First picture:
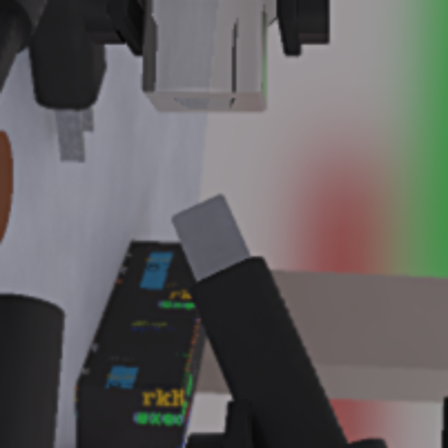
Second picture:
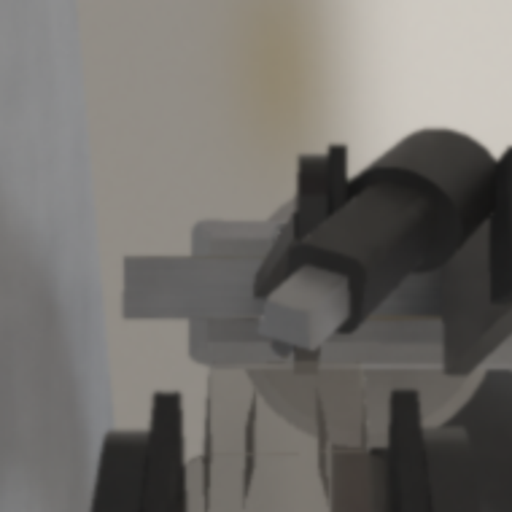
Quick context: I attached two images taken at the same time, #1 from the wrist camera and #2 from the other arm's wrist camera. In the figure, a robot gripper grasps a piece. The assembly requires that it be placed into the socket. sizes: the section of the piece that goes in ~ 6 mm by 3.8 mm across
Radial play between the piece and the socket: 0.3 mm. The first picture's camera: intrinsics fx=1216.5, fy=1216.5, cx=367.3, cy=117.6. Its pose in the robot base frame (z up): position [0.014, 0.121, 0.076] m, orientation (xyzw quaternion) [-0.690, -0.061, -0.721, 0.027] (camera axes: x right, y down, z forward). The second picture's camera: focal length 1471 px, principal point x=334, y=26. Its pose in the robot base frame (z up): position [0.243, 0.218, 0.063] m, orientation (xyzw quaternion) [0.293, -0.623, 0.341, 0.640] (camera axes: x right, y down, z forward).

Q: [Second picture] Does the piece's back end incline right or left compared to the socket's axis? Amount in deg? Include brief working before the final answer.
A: Tip at x=285, y=324
30 mm back along its center line: x=398, y=220
If it were straight, that would be at x=286, y=132
The difference has a component of 112.6 px right
At about 9.18 px/mm, that's 112.6 / 9.18 = 12.3 mm
Its back end leans asin(12.3 / 30) = 24° that way, so its tip points left
Answer: right, 24°

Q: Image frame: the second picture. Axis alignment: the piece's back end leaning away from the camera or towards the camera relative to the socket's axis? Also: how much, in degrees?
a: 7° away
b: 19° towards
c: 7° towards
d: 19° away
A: d

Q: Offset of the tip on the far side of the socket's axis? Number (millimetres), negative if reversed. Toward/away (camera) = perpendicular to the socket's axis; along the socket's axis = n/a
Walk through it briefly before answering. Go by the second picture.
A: The second picture: tip at x=285, y=324, socket at x=286, y=404
The first picture: tip at x=200, y=211, socket at x=206, y=102
Let g be the gap along the axis, d the offset away from the second picture's camera, and s the offset to the right in the second picture
s ≈ -0.1 mm
In the second picture it looks 7.0 mm out along the axis: 0.71 g - 0.7 d = 7.0
In the first picture it looks 11.3 mm out along the axis: 0.97 g - 0.23 d - 0.03 s = 11.3
Solving: g = 12.2 mm, d = 2.4 mm
Answer: +2.4

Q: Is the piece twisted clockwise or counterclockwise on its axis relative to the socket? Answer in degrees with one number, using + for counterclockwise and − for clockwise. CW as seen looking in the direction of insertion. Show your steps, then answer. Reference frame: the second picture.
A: Across its tip, its midline runs from x=260, y=316 to x=311, y=332
Matched to the socket, that would run from x=259, y=317 to x=311, y=330
So it's rolled about 3° counterclockwise
Answer: +3
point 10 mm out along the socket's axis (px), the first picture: x=204, y=194
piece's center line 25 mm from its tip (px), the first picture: x=292, y=425
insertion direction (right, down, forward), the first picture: [0.00, -0.98, 0.22]
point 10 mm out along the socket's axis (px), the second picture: x=286, y=321
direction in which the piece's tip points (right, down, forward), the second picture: [-0.38, 0.19, -0.90]
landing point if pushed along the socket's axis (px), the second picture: x=285, y=424
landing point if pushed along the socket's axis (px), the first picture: x=203, y=97

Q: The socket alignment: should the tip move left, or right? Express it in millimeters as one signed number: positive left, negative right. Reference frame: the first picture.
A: -0.3
